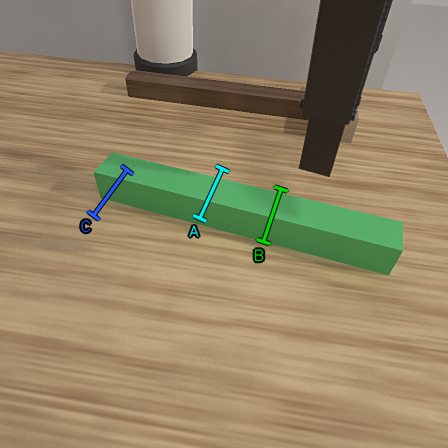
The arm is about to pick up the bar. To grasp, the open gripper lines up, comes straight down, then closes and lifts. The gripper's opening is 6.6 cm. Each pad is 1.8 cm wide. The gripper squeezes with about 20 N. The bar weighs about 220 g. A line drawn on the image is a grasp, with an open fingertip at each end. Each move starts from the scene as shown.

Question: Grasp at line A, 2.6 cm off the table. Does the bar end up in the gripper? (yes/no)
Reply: yes

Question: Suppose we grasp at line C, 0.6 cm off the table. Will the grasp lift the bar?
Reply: Yes
